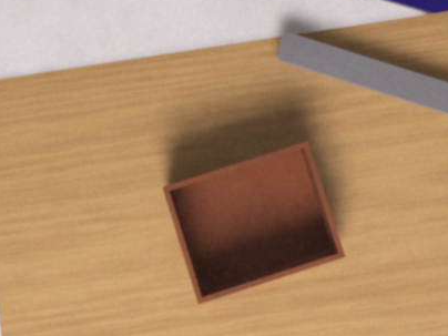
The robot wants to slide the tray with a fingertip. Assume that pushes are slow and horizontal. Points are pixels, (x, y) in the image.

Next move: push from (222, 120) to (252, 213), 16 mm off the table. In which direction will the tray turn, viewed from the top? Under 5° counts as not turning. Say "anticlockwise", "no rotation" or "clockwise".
no rotation
